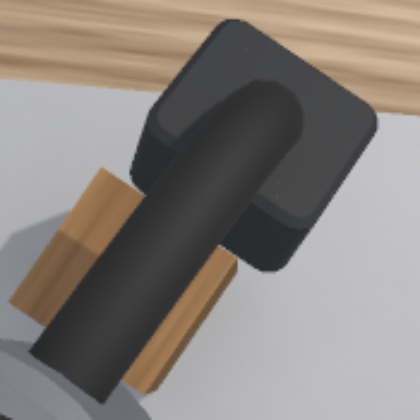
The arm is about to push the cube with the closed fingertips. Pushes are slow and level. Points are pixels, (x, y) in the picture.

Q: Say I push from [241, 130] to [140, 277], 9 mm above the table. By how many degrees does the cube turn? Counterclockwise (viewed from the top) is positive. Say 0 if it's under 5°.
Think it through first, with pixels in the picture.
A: In the picture, it goes mostly down.
The center of mass is at [130, 285]. Projected to the push's height, it's at [134, 288].
The push's line passes through the center of mass.
Pushing down, through the center of mass, slides it with almost no turn.
Answer: 0
